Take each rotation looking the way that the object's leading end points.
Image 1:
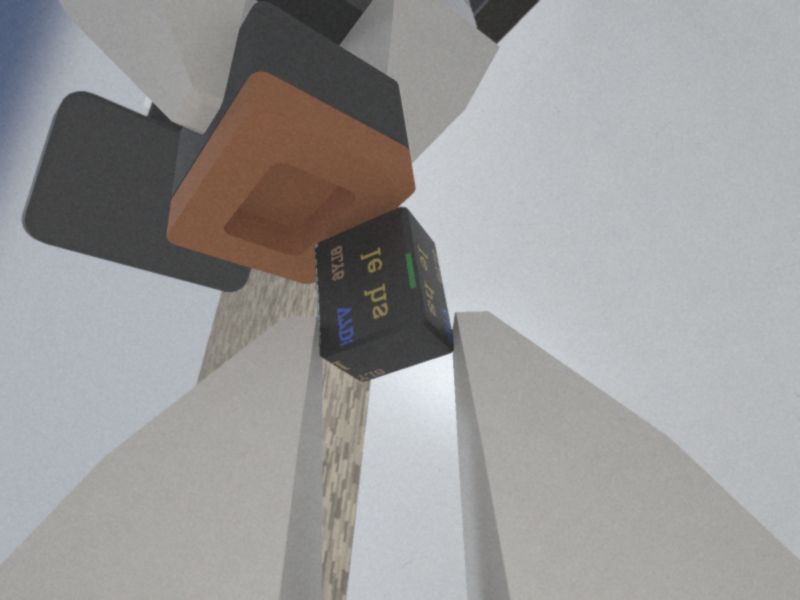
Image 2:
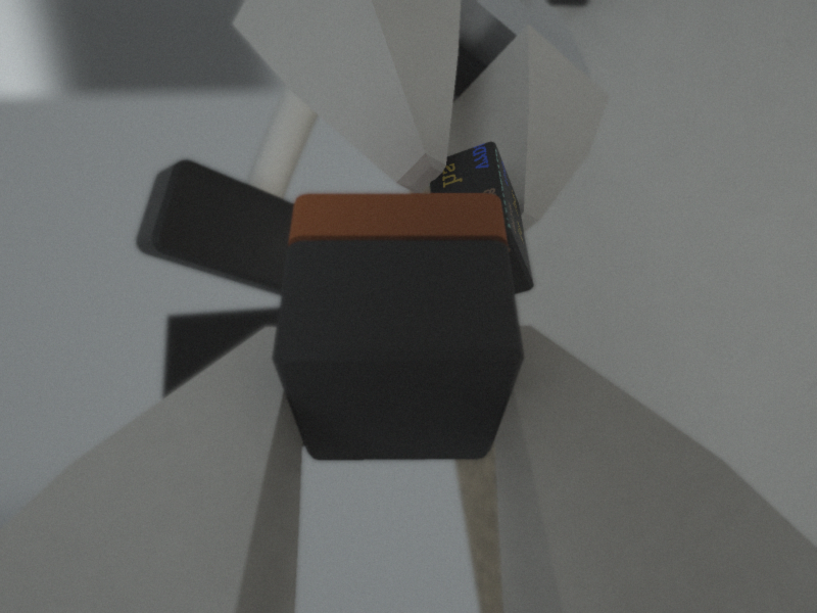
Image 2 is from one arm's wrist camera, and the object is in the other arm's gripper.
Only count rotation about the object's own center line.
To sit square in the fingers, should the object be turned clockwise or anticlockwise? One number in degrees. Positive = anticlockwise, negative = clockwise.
-27
